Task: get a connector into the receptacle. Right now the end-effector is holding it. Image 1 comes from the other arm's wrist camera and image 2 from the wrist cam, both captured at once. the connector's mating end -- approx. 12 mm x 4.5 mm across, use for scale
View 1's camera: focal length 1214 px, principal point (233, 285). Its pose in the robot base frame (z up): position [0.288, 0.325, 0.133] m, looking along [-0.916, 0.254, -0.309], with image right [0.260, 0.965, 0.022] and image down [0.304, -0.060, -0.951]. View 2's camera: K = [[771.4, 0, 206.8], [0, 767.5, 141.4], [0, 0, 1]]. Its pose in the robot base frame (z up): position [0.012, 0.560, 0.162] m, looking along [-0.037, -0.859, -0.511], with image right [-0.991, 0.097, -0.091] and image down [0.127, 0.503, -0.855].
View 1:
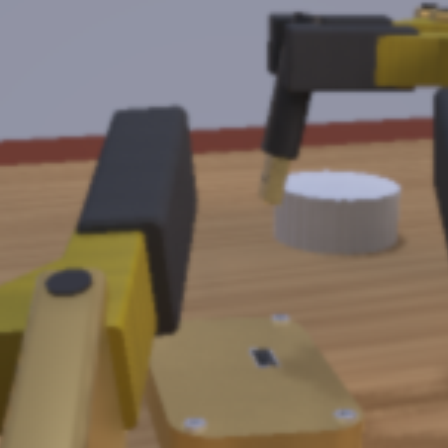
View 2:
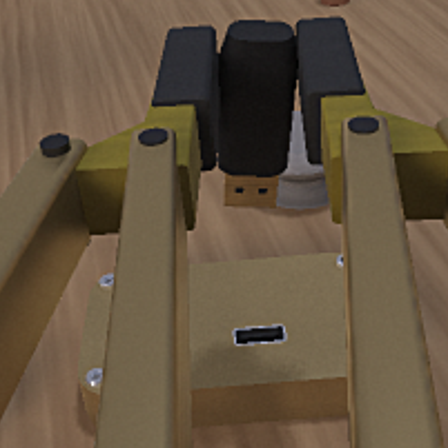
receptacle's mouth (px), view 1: (264, 357)
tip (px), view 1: (268, 201)
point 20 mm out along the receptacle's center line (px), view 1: (266, 286)
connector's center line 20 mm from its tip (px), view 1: (285, 124)
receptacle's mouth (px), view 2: (259, 335)
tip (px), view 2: (249, 200)
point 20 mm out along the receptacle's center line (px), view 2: (255, 276)
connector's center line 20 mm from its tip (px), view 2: (253, 137)
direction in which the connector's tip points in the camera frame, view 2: [-0.01, 0.74, 0.68]
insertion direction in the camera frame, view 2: [0.09, 0.85, 0.51]
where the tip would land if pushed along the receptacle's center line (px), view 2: (260, 334)
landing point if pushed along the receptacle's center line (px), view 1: (263, 357)
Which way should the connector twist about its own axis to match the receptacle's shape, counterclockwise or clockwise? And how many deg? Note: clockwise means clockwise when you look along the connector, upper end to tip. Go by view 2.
4° counterclockwise
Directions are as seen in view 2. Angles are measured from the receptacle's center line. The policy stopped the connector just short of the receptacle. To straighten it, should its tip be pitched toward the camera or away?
Its tip should be pitched toward the camera.
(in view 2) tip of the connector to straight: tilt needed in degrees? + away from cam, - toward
-12°
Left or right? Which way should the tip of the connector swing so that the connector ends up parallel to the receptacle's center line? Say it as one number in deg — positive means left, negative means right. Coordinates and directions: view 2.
-5
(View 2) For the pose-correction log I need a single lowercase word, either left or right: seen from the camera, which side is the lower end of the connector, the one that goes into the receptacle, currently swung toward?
left
